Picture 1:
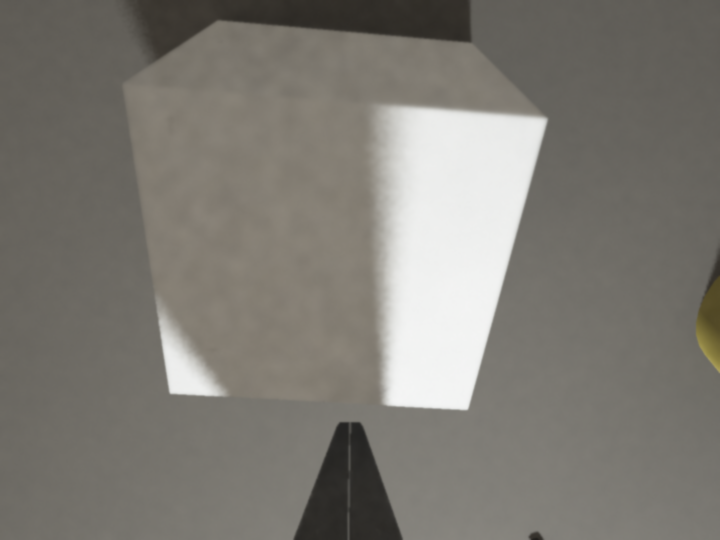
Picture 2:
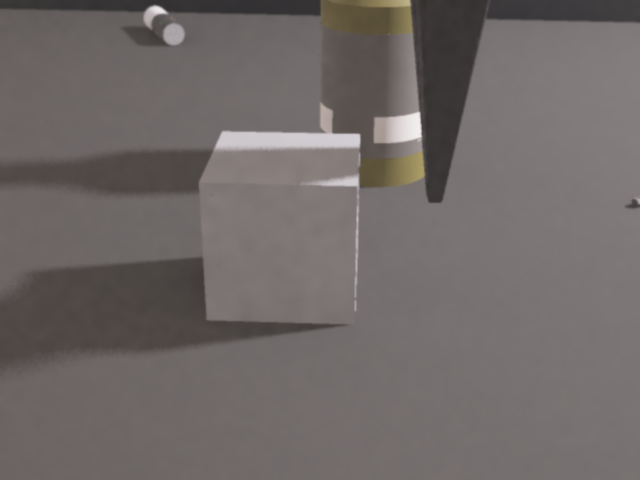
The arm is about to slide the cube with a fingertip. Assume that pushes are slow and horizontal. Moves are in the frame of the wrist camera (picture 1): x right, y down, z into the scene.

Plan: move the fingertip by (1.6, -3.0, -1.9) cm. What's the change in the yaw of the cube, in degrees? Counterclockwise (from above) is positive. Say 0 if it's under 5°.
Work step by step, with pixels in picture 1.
The push goes from (349, 428) to (424, 309).
In picture 1, it goes mostly up.
The center of mass is at (334, 202). Projected to the push's height, it's at (332, 221).
The push's line passes right of the center of mass.
Pushing up, right of the center of mass, turns it counterclockwise.
Answer: 15
